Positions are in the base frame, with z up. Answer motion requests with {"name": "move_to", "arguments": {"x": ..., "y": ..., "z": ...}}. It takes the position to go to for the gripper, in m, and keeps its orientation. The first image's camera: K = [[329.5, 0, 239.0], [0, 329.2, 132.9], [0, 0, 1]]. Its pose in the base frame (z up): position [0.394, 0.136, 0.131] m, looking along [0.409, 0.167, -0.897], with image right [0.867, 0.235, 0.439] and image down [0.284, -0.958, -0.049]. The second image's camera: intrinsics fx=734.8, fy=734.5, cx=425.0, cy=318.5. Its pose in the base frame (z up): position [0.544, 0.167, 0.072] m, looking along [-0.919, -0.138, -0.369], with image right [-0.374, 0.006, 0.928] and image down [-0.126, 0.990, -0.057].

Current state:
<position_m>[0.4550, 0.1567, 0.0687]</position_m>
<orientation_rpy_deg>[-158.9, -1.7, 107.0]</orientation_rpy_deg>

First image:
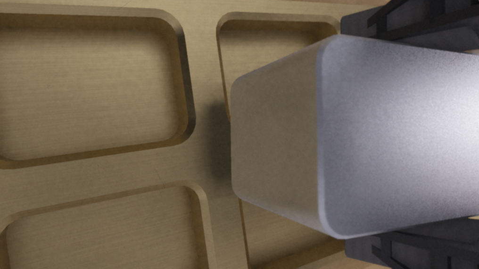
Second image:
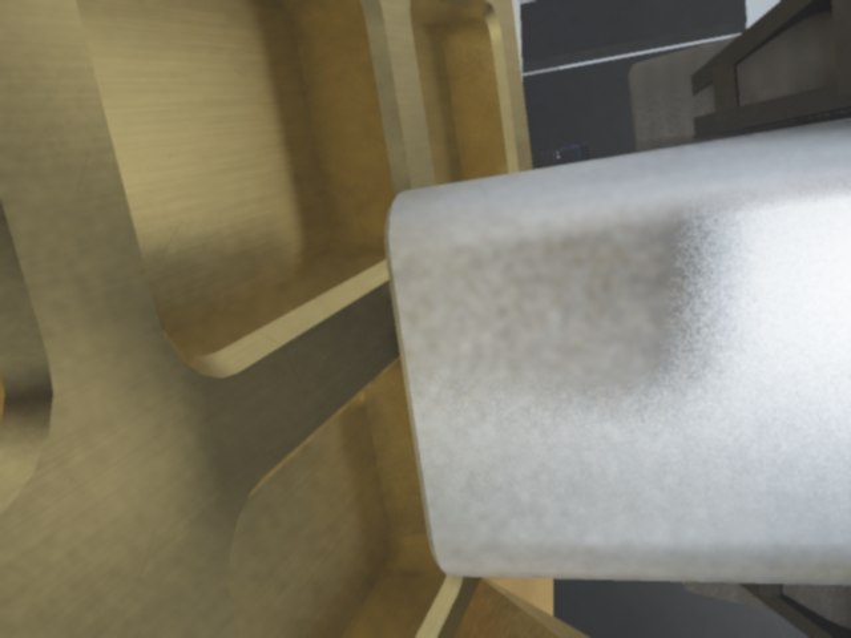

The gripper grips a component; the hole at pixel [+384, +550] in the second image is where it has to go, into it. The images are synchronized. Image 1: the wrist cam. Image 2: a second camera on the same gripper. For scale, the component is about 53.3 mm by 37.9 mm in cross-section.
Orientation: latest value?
[-158.9, -1.7, 107.0]
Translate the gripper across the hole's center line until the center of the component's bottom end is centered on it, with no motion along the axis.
{"name": "move_to", "arguments": {"x": 0.4528, "y": 0.1825, "z": 0.0687}}
